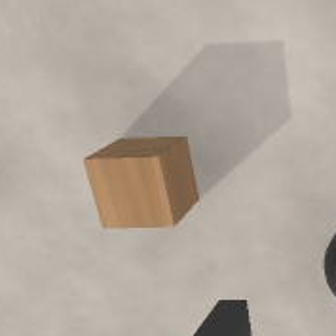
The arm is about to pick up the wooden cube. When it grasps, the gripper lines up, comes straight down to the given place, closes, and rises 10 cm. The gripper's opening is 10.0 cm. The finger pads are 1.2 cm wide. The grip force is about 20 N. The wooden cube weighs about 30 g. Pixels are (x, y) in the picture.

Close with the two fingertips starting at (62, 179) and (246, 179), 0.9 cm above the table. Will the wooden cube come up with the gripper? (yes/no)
yes
